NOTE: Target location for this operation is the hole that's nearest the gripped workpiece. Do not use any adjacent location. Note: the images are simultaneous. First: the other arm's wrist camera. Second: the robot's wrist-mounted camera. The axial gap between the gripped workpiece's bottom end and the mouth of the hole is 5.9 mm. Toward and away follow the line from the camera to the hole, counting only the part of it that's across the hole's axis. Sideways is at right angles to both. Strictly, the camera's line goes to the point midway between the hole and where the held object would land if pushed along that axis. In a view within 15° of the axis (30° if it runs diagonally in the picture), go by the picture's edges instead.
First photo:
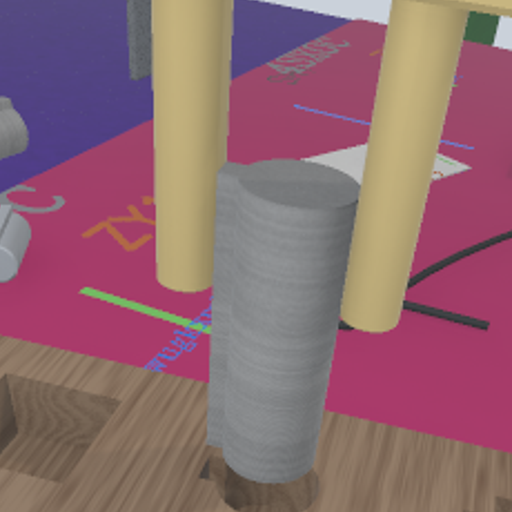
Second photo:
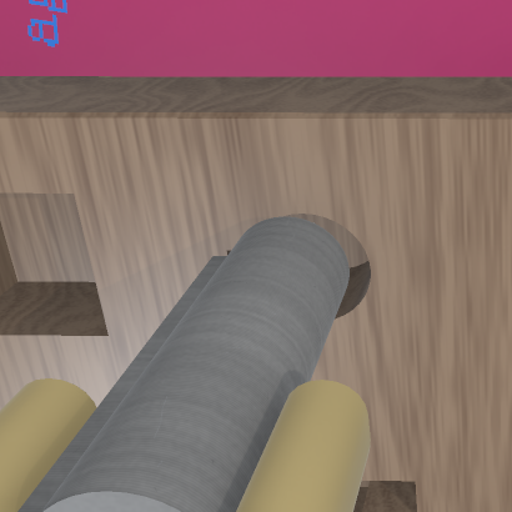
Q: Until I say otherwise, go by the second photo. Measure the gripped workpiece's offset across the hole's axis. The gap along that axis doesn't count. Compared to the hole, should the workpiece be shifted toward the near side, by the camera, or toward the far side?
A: Toward the far side, 3 mm.
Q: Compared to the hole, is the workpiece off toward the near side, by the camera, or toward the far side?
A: Toward the near side, 3 mm.
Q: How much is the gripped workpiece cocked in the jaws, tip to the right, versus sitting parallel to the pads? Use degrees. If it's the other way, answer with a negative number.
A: -1
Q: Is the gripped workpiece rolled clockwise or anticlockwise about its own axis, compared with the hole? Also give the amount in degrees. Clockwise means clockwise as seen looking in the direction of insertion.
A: 0 degrees
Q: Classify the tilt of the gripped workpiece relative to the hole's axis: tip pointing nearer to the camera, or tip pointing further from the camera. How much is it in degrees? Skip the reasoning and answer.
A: 1 degree further
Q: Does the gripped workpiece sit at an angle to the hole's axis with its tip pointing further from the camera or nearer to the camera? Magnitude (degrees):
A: 1 degree further
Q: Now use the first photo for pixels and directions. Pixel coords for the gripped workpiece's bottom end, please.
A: [269, 451]
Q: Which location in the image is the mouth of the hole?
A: [267, 481]
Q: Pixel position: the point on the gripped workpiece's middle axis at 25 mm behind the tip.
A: [279, 359]
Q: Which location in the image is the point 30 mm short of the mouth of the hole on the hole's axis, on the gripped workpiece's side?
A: [279, 374]
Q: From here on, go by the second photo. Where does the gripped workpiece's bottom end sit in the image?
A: [291, 268]
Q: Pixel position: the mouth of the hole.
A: [308, 269]
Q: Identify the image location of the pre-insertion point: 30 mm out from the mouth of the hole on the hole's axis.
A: [256, 371]
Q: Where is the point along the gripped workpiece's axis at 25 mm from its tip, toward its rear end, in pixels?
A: [244, 354]
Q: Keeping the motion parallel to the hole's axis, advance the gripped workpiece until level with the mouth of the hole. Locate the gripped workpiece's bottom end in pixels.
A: [300, 252]
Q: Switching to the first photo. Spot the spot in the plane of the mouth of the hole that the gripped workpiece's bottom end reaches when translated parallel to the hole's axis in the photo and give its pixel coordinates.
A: [267, 469]
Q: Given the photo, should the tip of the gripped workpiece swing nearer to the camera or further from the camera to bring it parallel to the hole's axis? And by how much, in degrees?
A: 0 degrees
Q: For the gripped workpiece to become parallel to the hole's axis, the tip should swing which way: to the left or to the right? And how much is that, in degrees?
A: 1 degree right
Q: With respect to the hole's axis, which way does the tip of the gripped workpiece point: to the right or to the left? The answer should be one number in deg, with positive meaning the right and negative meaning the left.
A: -1
